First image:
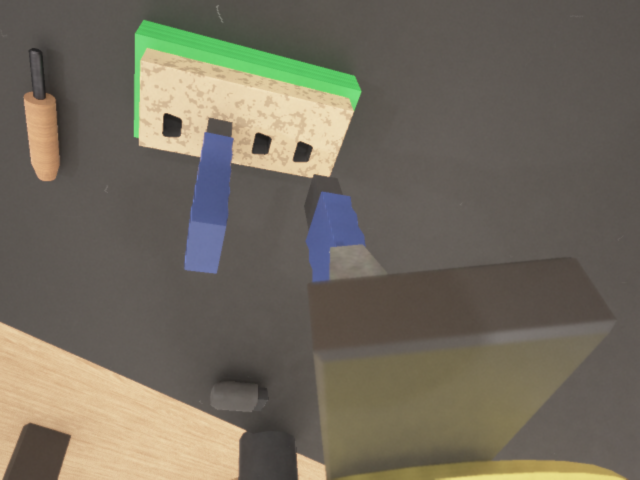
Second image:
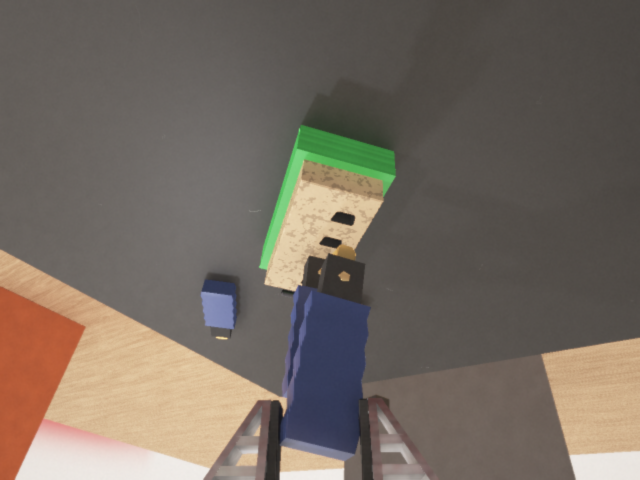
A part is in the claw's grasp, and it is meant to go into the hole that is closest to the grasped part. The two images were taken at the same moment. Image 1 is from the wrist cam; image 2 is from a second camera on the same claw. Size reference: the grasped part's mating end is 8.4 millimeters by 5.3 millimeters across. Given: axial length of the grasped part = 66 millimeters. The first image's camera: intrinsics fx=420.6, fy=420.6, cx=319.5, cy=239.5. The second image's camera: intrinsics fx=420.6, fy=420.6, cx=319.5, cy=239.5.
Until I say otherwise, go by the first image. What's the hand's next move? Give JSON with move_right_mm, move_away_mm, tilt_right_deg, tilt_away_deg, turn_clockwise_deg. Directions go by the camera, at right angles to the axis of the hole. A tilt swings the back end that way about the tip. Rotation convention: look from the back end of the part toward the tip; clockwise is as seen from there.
{"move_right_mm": -3.6, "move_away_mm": -1.5, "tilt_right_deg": -2, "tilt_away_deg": 4, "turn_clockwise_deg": 1}
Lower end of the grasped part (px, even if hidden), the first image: x=317, y=181
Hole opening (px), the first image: x=302, y=152
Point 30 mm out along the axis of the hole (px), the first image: x=310, y=201
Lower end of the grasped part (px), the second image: x=345, y=248
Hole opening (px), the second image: x=343, y=218
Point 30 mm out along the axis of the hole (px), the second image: x=340, y=284
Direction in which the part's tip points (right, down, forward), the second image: [0.15, -0.75, 0.64]
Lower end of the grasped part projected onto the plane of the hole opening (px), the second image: x=347, y=211
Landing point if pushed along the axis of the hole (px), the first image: x=312, y=154
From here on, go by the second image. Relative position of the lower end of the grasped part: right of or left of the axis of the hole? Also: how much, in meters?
0.0011 m right
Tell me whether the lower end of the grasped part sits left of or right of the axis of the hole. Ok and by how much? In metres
0.0011 m right
